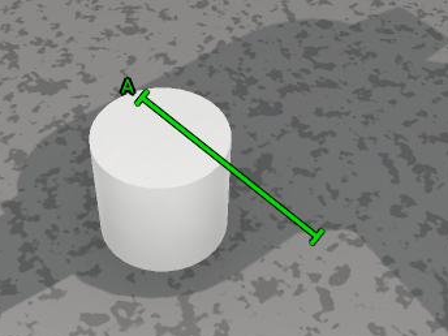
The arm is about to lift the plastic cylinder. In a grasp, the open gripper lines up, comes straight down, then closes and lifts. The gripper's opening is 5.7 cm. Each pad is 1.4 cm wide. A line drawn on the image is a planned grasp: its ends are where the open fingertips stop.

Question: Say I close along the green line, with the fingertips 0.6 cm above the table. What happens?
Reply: It slips out as the fingers close.
